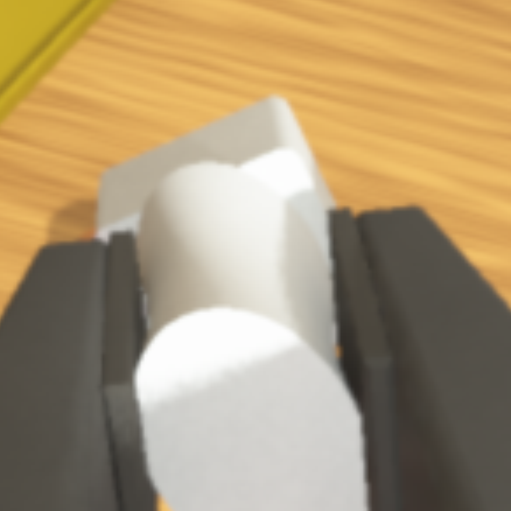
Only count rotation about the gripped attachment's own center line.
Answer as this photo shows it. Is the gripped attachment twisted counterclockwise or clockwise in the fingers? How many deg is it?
19° counterclockwise
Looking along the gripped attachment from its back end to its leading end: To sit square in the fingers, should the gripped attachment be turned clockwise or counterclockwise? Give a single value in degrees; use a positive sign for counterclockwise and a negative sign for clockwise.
-19
